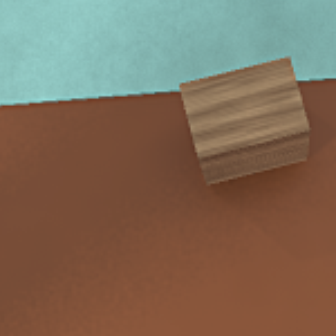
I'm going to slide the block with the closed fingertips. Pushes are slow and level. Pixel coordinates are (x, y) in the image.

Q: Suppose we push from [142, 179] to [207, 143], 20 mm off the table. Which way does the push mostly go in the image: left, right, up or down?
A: right

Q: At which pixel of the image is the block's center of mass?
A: [246, 123]

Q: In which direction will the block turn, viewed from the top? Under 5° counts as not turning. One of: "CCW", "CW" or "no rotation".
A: no rotation
